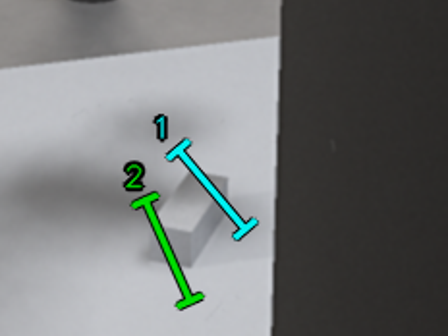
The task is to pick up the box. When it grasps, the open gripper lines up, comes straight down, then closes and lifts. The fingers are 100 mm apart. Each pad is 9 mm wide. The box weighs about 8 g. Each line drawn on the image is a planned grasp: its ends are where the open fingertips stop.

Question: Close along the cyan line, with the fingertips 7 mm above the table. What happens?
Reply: A finger catches its edge, and pushes it aside.
